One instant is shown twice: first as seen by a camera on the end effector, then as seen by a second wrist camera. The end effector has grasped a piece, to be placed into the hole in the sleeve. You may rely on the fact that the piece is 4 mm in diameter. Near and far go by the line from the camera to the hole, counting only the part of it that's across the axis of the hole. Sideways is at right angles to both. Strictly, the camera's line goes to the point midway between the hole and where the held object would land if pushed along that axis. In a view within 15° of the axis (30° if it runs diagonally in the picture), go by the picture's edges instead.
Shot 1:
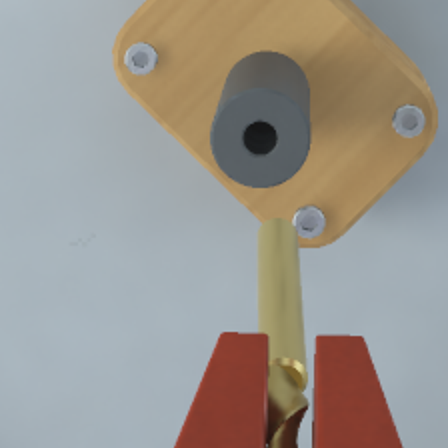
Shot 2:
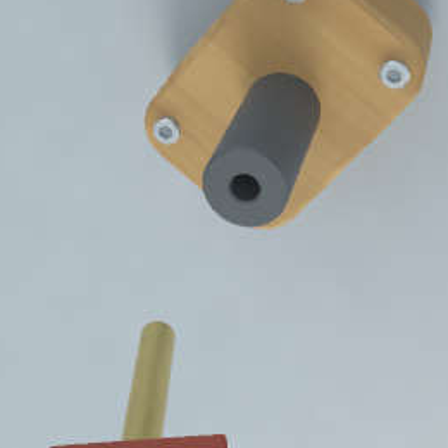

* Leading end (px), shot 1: [277, 234]

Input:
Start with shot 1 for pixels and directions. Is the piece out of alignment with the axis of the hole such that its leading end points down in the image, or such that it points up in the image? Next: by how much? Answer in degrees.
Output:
12° up

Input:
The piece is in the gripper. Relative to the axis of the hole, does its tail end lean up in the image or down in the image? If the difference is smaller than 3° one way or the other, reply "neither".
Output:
Down
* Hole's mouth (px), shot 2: [244, 188]
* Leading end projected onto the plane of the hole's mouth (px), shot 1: [283, 136]
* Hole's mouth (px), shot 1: [260, 138]
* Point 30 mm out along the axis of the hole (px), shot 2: [193, 296]
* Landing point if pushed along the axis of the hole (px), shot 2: [240, 169]

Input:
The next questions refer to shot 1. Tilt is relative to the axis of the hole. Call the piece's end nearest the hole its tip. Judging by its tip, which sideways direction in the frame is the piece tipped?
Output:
Left

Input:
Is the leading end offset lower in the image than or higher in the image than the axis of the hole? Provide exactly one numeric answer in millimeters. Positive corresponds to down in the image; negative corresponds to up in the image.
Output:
-0.3

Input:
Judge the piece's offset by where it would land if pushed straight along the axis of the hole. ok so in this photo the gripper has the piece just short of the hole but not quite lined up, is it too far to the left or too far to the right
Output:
too far to the right

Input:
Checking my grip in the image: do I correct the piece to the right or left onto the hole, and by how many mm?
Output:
Left, 3.0 mm
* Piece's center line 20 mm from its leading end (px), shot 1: [281, 351]
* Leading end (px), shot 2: [158, 335]
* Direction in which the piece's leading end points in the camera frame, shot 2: [0.09, -0.27, 0.96]

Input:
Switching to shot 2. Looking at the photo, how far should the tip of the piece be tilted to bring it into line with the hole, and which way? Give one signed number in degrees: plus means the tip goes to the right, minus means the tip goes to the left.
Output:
9°

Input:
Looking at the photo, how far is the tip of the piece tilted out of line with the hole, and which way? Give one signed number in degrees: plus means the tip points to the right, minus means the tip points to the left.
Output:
-9°
